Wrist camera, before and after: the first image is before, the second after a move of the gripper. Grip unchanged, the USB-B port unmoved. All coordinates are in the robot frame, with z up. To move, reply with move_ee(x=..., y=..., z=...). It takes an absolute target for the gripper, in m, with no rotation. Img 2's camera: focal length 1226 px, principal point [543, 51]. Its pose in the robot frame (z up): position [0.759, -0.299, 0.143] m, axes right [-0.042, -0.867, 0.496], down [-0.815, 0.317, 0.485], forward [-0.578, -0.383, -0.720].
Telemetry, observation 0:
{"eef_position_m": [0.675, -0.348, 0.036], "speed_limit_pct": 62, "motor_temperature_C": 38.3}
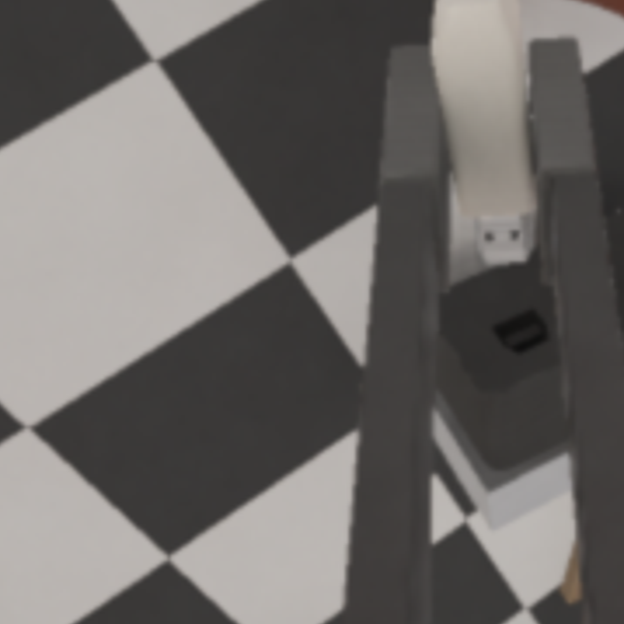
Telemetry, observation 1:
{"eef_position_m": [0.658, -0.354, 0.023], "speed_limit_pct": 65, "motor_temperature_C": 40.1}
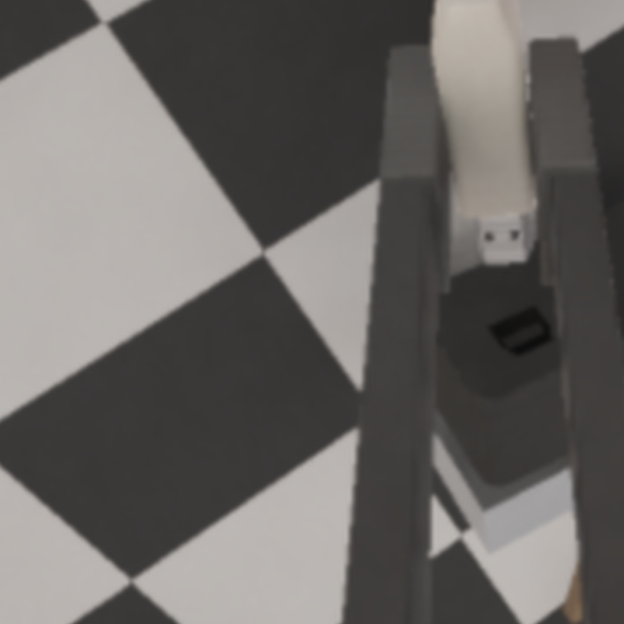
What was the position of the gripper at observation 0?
[0.675, -0.348, 0.036]
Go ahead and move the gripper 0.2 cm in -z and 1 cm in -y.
move_ee(x=0.658, y=-0.364, z=0.021)
